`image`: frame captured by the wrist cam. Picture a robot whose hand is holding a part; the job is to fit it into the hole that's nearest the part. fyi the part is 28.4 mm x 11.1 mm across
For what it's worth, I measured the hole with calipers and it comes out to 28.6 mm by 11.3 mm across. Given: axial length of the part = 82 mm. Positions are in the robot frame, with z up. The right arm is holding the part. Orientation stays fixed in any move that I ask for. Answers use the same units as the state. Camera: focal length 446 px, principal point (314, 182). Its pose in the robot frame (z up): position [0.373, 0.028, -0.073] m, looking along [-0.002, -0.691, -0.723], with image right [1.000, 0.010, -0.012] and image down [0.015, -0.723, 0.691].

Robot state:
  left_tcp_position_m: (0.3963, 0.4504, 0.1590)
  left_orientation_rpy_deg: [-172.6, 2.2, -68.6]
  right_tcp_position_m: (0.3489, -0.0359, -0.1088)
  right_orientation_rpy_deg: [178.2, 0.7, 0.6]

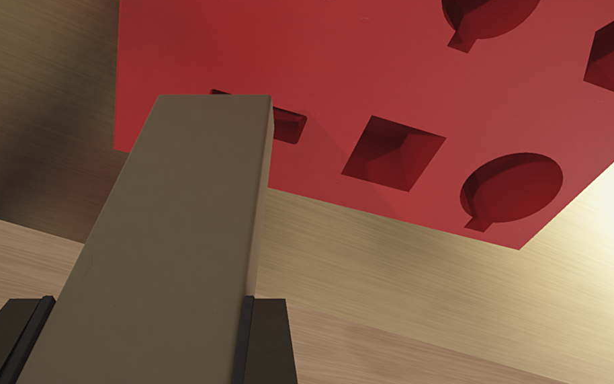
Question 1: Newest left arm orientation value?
[-172.6, 2.2, -68.6]

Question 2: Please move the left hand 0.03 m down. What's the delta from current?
(0.0000, 0.0000, -0.0300)

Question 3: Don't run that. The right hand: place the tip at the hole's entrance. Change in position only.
(0.0076, -0.0102, -0.0117)
